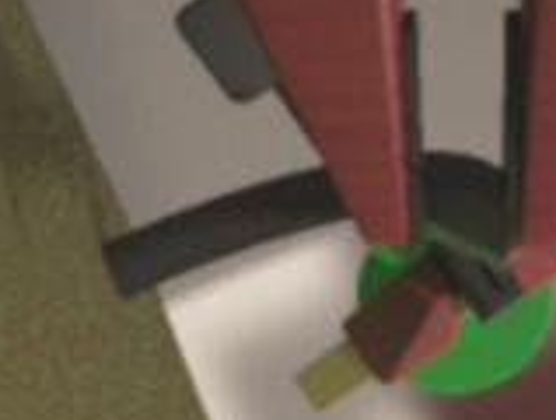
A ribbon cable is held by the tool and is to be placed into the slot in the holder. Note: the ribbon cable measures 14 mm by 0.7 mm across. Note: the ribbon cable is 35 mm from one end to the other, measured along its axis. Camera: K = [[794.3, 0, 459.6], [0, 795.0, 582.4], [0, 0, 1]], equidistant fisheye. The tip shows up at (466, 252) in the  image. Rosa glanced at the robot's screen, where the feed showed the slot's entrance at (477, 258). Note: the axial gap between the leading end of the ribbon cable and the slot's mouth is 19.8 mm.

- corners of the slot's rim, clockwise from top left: (453, 229), (458, 226), (501, 287), (496, 290)
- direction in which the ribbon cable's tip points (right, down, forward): [0.00, -0.19, 0.98]
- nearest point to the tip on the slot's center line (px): (484, 240)
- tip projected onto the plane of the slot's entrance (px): (462, 268)
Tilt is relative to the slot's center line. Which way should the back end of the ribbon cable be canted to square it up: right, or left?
It should be canted right.
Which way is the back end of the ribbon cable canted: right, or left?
It's canted left.
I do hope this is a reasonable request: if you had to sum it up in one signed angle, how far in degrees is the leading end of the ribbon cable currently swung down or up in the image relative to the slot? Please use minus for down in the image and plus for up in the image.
-3°
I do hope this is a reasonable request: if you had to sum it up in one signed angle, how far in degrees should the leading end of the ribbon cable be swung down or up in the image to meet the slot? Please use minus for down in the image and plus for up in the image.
+3°
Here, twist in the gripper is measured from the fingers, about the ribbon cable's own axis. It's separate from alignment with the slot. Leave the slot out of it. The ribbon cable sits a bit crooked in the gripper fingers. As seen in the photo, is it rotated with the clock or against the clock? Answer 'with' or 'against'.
with
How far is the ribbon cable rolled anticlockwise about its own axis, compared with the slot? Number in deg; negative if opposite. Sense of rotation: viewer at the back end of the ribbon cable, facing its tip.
28
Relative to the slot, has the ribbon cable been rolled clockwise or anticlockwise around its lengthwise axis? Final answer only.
anticlockwise
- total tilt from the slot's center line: 4°
